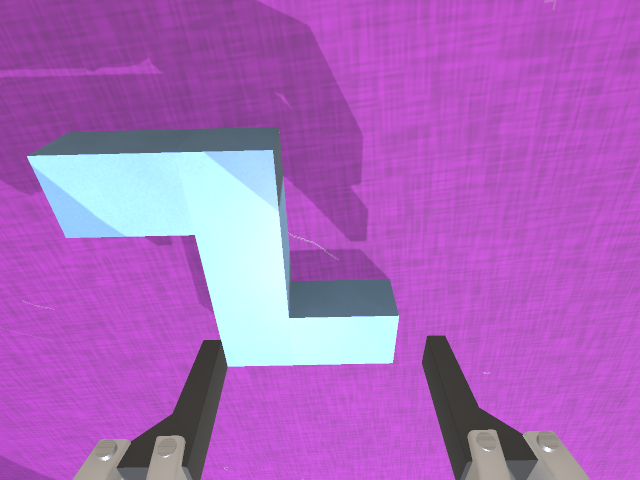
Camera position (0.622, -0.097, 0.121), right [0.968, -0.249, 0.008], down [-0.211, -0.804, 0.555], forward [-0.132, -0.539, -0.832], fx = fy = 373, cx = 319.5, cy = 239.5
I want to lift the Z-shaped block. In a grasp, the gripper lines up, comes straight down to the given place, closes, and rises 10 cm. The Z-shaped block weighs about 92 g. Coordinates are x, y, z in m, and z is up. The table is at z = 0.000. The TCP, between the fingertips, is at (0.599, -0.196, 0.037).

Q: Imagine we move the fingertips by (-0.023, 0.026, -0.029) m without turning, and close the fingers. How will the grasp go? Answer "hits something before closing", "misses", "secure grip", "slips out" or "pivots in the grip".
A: secure grip

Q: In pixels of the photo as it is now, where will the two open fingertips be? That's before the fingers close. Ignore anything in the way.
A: (157, 259) and (338, 255)

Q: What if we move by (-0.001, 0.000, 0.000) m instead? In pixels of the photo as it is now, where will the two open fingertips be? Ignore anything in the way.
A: (220, 354) and (419, 350)

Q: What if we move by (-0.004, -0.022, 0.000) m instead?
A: (237, 393) and (419, 389)

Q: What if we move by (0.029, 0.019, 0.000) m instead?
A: (289, 298) and (513, 294)
